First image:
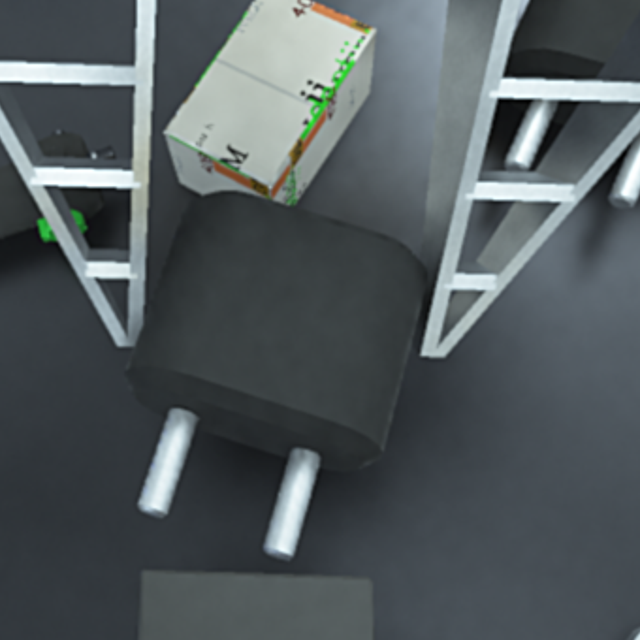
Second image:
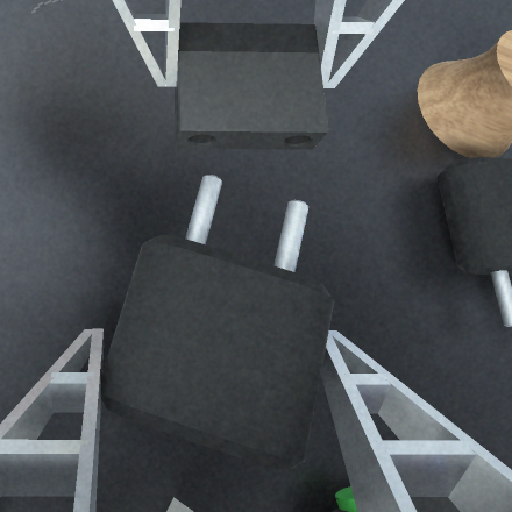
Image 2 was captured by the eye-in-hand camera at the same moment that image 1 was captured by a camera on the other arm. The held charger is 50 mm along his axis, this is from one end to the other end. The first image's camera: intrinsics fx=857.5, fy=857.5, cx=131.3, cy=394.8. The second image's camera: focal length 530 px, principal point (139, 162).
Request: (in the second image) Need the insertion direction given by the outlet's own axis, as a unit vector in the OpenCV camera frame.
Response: [0.00, -0.94, 0.34]

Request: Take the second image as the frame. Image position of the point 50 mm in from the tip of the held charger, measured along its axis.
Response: (194, 435)

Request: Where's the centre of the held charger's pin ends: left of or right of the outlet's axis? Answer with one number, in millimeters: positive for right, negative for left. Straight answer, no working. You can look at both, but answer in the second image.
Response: 0.5

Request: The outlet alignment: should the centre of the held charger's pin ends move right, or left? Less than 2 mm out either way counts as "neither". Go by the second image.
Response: neither

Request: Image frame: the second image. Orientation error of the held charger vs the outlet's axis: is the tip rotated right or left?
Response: right

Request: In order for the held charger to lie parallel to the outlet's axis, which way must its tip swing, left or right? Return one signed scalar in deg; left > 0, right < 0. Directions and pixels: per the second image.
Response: 17

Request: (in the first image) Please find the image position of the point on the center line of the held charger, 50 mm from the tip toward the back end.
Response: (305, 236)

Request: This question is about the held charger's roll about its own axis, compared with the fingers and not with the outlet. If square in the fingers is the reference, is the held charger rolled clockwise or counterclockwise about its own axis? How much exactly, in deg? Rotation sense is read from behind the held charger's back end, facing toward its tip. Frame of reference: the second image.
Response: 0°

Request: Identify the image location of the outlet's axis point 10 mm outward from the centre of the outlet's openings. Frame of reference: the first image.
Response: (250, 497)

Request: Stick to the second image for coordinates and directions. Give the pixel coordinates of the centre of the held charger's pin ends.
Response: (255, 190)

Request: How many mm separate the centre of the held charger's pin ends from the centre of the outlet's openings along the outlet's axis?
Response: 6.3 mm

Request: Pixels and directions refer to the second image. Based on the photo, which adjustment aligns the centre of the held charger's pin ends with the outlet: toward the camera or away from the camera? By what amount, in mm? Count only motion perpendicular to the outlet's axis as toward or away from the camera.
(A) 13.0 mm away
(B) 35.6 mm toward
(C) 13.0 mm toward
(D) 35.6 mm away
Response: C

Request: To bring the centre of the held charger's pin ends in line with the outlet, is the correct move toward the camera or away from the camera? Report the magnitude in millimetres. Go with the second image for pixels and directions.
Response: toward, 13.0 mm

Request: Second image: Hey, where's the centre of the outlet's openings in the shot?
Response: (249, 140)

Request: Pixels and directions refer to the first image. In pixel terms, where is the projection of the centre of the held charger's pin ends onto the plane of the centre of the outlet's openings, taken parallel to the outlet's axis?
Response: (213, 579)

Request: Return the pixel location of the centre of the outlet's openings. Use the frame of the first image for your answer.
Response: (250, 575)

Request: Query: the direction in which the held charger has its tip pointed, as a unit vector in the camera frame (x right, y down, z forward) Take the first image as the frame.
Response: [-0.32, 0.91, -0.27]

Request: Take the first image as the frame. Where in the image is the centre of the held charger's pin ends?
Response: (213, 534)

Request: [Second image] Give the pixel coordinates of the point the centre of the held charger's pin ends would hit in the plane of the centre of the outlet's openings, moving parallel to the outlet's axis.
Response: (253, 162)

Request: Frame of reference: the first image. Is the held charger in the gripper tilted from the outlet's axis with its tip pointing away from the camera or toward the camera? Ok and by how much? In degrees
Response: toward, 4°
